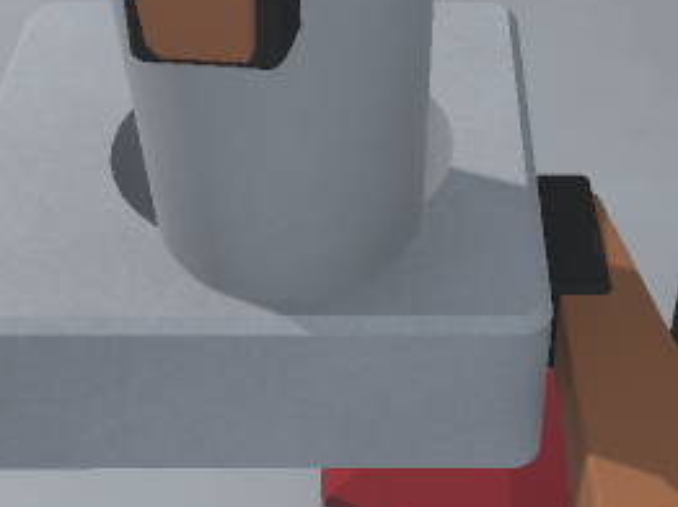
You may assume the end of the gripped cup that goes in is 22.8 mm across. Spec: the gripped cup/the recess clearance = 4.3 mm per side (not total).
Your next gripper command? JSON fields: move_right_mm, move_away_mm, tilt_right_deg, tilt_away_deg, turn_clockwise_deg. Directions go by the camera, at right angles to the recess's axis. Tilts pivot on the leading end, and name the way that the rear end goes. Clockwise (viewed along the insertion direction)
{"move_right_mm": -0.3, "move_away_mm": 10.5, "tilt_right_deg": 0, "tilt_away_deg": 7, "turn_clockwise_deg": 0}
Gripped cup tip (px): (290, 199)
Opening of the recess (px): (283, 142)
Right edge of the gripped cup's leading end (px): (422, 190)
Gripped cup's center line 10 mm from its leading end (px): (283, 112)
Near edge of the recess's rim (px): (290, 253)
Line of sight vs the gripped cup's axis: 44.4°
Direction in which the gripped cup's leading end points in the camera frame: [0.00, 0.69, 0.73]
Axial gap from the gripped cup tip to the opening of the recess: 1.6 mm
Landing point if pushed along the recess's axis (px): (291, 213)
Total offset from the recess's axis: 10.5 mm
